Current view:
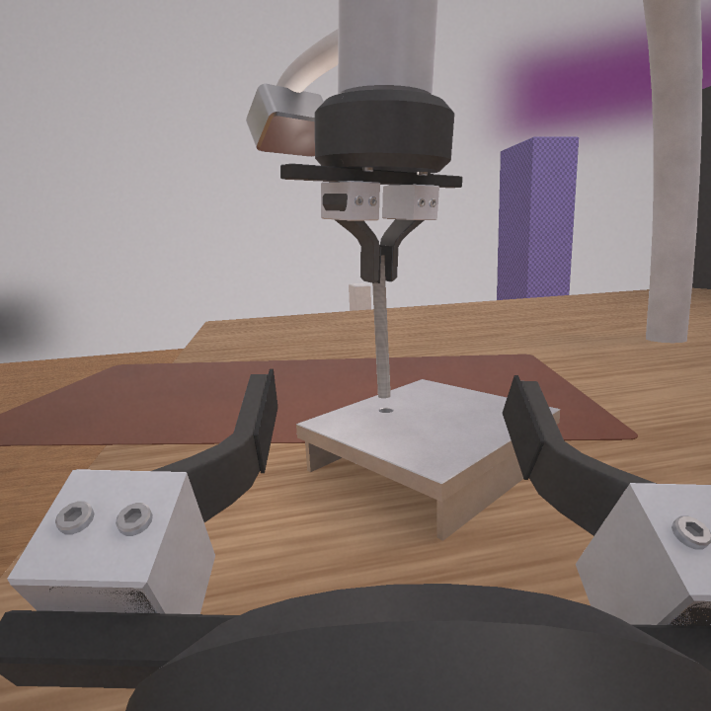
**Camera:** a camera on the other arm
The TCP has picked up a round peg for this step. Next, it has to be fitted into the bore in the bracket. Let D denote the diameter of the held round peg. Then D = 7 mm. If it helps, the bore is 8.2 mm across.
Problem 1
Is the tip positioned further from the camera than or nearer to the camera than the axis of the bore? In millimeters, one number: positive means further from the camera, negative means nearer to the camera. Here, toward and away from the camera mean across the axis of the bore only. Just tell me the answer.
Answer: -1.2
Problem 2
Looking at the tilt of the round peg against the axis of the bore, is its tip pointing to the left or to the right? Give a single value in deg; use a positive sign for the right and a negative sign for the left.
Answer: 1
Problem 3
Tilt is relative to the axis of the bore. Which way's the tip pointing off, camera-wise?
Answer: Toward the camera.
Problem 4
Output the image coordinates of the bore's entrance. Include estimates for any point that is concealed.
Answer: (386, 410)
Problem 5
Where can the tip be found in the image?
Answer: (384, 396)
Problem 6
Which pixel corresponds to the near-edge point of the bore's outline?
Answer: (386, 412)
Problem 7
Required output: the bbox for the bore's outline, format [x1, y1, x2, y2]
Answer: [379, 407, 393, 412]
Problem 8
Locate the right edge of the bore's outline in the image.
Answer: (393, 410)
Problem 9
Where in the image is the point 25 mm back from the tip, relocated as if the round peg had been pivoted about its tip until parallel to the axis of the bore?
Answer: (383, 352)
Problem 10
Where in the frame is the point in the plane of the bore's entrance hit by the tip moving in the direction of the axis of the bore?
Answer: (384, 411)
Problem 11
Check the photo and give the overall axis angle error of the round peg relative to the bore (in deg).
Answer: 3
